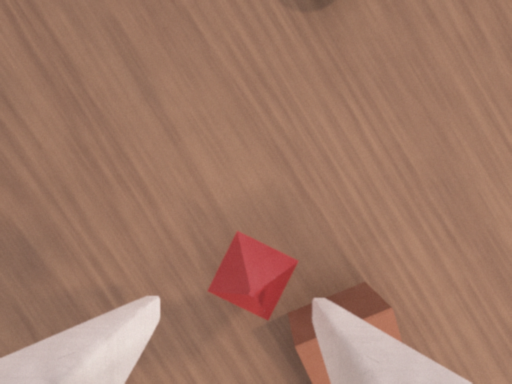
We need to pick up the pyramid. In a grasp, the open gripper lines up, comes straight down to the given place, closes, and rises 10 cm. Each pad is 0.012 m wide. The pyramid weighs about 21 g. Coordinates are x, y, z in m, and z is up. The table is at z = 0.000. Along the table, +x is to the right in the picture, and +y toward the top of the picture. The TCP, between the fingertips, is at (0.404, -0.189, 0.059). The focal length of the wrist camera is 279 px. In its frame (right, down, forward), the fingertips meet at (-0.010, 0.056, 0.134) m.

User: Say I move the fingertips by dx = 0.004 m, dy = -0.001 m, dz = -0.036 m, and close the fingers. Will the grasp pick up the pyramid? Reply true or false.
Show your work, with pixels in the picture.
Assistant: Open fingertips: (187, 281) and (307, 282)
Their height above the table: 0.023 m
Way in: clear.
The fingers overlap it by 0.007 m from their tips.
They meet a corner or a slope.
That's too steep for friction to hold.
Answer: false
